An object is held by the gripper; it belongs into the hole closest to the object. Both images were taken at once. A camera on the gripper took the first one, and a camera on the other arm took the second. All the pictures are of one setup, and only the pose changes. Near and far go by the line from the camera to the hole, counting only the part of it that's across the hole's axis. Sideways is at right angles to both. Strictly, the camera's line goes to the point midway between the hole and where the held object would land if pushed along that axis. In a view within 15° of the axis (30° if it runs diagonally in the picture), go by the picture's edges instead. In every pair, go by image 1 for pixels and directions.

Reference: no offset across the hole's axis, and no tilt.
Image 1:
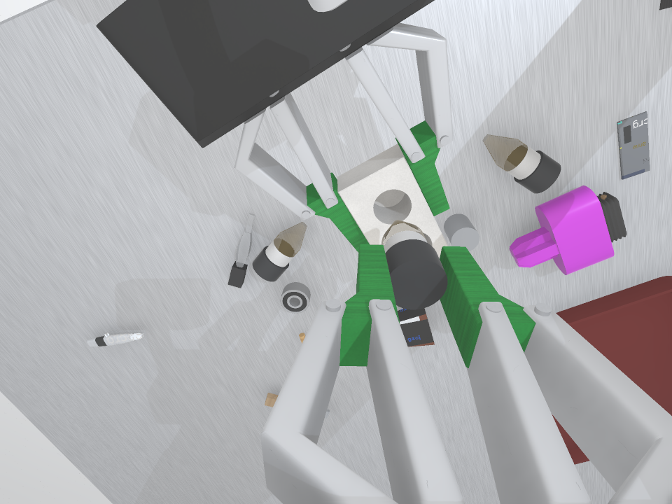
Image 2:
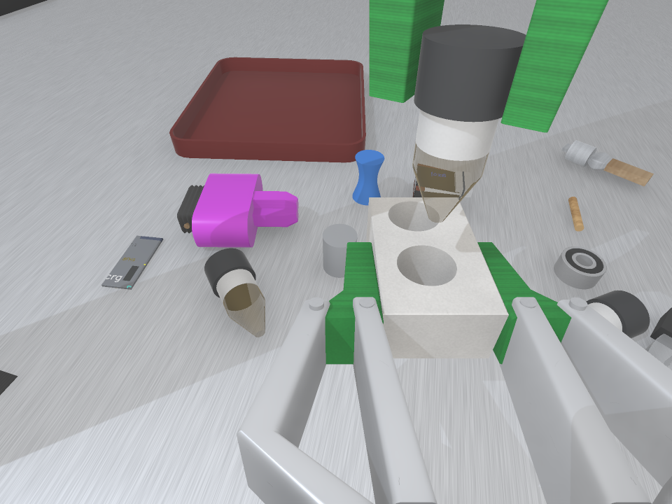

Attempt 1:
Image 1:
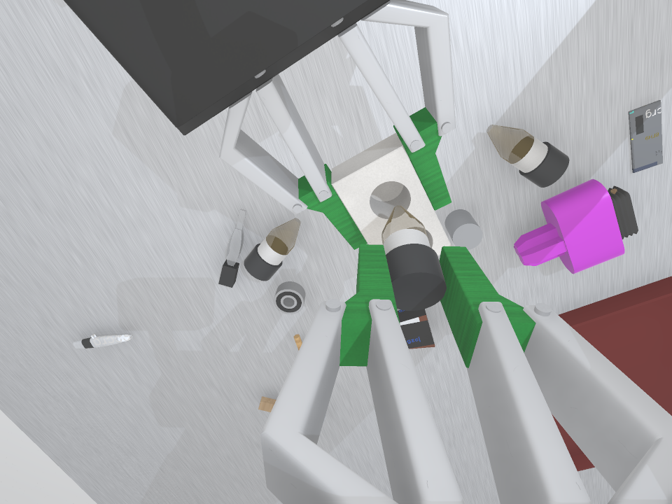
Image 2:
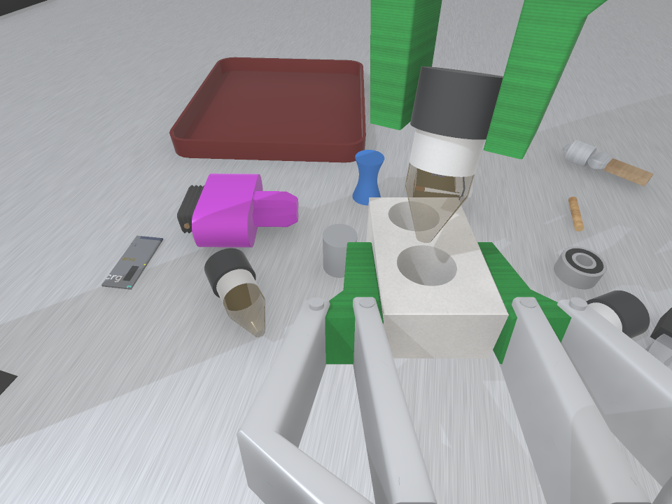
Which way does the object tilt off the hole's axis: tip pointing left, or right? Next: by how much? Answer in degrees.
right, 4°
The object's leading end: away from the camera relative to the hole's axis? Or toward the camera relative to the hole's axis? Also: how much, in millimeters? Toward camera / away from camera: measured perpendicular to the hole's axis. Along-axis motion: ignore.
away, 1 mm
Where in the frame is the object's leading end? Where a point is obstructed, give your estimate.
[398, 209]
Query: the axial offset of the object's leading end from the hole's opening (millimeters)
10 mm
